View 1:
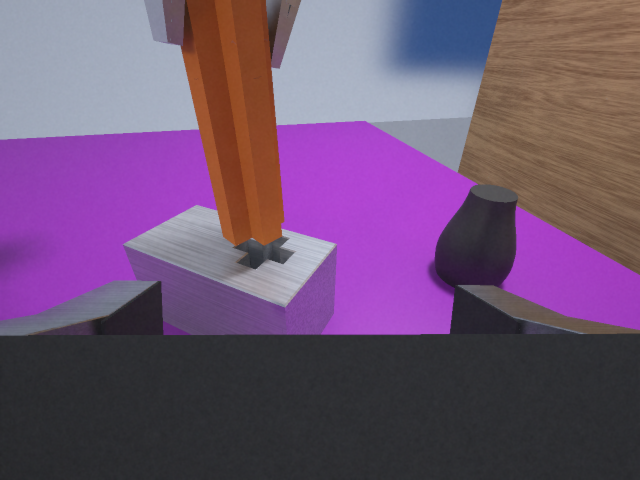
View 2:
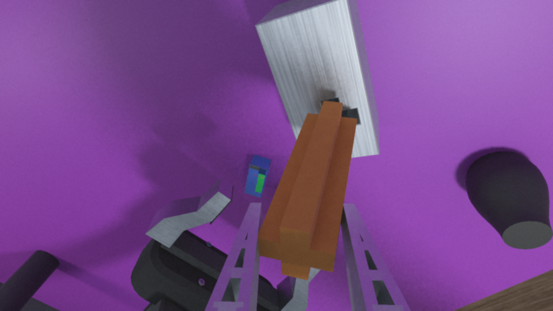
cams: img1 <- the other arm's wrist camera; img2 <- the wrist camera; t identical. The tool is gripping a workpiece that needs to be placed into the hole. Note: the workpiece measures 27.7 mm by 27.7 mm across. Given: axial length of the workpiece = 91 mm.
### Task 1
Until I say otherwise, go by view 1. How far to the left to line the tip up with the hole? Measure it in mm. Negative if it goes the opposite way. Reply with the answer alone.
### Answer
-3
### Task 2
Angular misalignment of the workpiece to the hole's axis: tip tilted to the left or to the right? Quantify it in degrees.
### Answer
Right, 1°
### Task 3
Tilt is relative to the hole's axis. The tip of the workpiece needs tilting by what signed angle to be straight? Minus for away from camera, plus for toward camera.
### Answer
+2°
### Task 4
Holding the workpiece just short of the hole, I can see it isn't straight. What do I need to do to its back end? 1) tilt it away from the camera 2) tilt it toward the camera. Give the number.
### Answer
1
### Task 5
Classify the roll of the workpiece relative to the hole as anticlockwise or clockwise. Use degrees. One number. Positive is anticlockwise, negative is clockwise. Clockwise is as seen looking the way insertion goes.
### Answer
-18
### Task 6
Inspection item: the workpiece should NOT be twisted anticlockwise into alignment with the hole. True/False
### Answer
False
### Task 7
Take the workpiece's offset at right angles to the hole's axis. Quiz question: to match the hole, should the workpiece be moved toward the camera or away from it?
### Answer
Toward it
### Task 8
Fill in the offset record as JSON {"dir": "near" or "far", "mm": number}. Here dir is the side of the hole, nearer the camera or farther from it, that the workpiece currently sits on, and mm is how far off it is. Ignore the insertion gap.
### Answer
{"dir": "far", "mm": 3}
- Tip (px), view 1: x=254, y=229
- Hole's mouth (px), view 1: x=264, y=249
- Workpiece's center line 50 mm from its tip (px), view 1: x=238, y=117
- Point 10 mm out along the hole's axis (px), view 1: x=262, y=231
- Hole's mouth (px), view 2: x=334, y=120
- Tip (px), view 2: x=331, y=123
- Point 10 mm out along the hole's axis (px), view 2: x=333, y=129
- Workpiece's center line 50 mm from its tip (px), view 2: x=315, y=180
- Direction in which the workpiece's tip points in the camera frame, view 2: [0.27, -0.59, 0.76]
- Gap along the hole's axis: 10 mm
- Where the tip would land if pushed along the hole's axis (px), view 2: x=333, y=114
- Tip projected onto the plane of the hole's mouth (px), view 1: x=257, y=247
